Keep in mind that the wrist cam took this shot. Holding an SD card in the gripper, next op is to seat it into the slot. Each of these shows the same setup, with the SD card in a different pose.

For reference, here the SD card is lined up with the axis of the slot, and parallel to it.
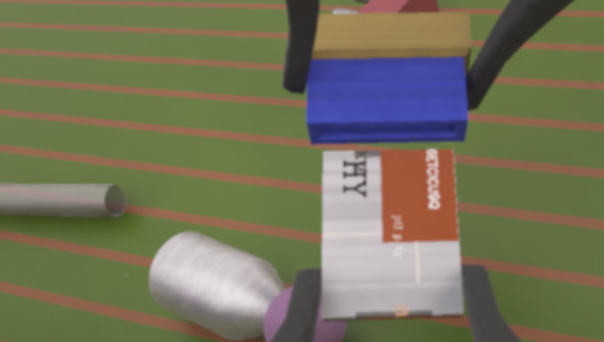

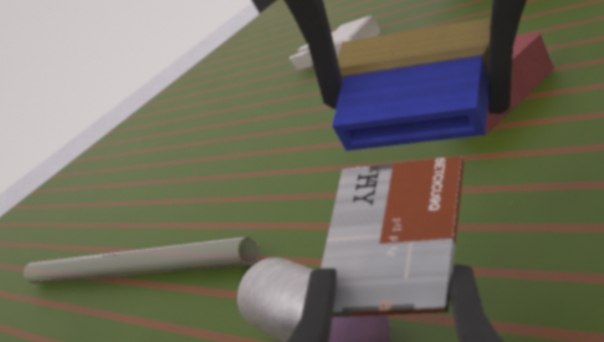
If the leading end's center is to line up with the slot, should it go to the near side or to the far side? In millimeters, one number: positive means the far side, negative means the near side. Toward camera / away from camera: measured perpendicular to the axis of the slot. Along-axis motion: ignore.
0.0
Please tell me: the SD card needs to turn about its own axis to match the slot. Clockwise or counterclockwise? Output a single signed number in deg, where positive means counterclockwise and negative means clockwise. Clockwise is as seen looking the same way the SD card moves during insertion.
0
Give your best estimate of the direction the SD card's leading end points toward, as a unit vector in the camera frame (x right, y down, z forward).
[0.11, -0.85, 0.52]

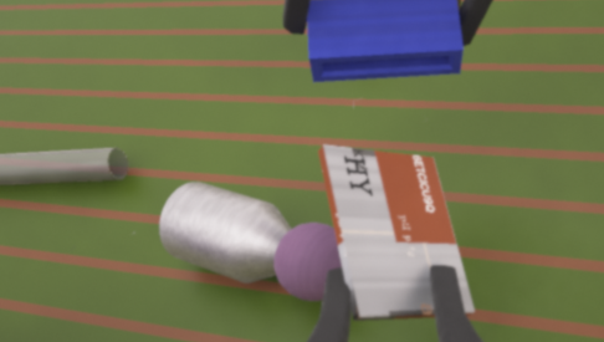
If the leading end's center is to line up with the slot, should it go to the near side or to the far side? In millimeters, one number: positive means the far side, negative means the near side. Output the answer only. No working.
1.4
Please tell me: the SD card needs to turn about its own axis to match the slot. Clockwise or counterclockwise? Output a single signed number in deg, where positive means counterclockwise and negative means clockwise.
32
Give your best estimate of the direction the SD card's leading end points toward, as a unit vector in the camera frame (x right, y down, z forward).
[-0.23, -0.92, 0.32]

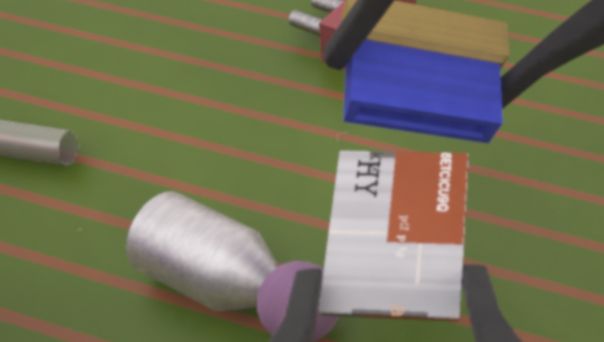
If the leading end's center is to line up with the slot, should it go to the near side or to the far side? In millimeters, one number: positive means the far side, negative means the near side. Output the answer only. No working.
1.0
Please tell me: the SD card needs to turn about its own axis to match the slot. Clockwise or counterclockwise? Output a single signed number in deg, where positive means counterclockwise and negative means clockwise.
-21
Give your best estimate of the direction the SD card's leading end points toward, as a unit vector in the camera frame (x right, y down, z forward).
[0.07, -0.92, 0.38]

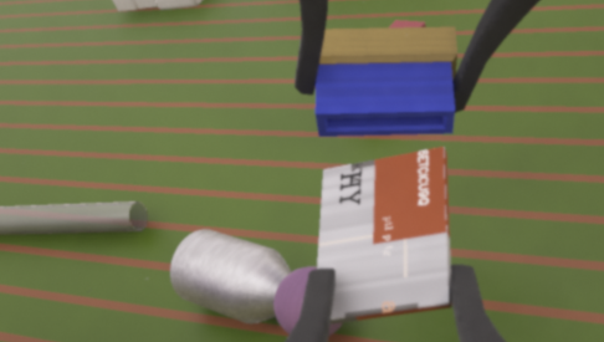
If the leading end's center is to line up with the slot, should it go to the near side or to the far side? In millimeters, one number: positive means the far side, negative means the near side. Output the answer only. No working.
12.3
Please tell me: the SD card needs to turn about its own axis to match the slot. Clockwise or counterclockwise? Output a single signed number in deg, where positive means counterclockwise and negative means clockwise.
-18
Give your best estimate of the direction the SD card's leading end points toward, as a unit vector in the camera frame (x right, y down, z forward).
[-0.01, -0.88, 0.47]

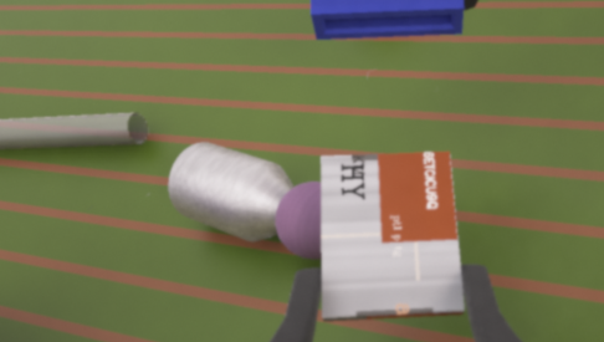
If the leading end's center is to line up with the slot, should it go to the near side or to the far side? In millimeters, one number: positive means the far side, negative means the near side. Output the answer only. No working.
-2.6
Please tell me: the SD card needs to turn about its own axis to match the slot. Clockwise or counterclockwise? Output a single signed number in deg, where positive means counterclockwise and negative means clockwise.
2
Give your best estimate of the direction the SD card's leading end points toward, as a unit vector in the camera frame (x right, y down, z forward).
[-0.06, -0.91, 0.41]

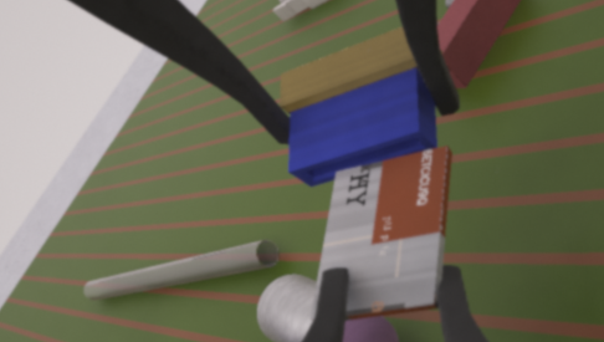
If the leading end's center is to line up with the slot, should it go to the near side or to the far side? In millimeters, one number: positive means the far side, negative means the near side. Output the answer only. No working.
4.1
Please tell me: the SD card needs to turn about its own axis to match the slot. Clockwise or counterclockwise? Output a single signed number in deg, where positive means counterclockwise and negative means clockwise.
1
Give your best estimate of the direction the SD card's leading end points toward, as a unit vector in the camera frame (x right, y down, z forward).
[0.09, -0.88, 0.47]

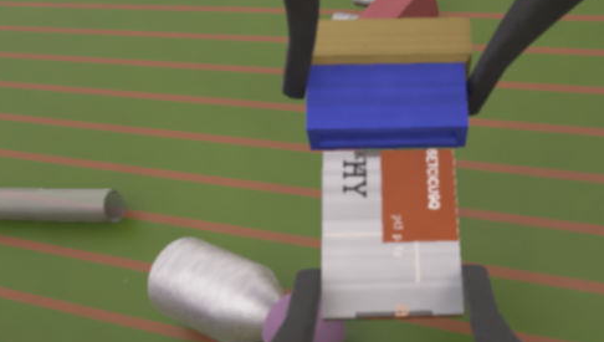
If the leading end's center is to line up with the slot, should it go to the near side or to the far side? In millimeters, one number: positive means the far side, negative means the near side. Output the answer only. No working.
-0.3
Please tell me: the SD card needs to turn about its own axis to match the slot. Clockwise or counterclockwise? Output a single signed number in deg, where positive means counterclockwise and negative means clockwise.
0
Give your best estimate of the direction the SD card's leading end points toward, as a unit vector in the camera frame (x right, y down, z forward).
[-0.04, -0.93, 0.35]
